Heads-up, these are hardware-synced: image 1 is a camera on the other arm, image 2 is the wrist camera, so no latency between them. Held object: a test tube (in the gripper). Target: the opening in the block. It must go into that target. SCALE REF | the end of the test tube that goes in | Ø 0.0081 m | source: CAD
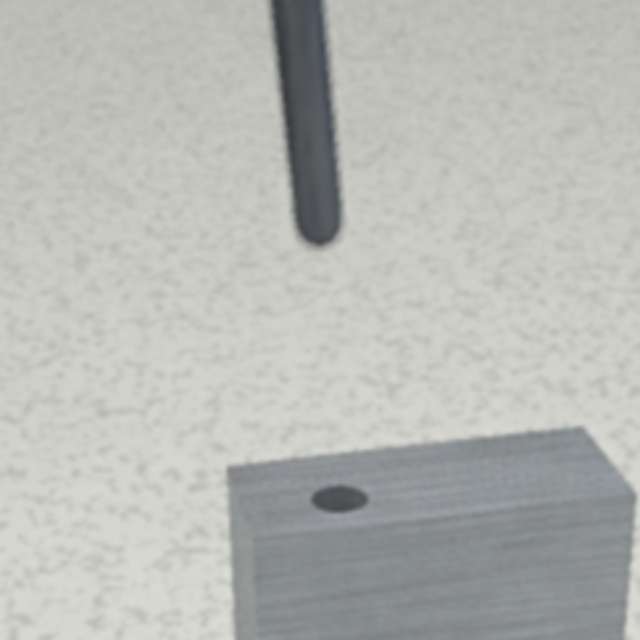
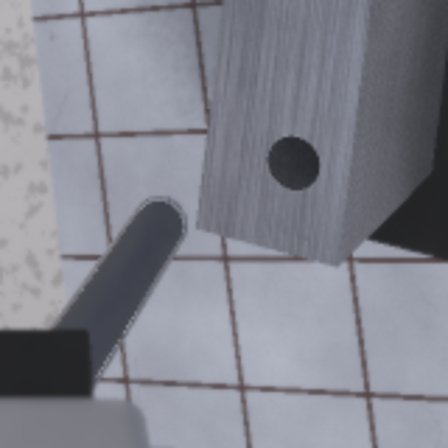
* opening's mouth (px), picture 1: [339, 499]
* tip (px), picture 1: [321, 247]
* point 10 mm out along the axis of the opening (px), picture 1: [338, 442]
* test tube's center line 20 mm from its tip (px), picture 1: [308, 123]
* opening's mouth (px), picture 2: [293, 163]
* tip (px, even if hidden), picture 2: [166, 214]
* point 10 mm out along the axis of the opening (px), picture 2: [275, 175]
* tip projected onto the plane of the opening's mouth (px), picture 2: [255, 159]
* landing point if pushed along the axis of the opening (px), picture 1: [325, 480]
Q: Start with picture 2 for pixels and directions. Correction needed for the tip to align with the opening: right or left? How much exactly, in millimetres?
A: 6.9 mm right
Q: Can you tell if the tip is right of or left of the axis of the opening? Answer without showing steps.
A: left
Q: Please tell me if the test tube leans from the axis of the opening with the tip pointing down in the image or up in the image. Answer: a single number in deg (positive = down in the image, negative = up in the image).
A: -7
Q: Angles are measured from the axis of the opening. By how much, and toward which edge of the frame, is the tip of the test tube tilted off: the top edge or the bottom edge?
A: 7° toward the top edge
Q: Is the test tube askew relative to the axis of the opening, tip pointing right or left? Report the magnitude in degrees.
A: 8° left
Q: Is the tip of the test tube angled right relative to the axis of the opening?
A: no
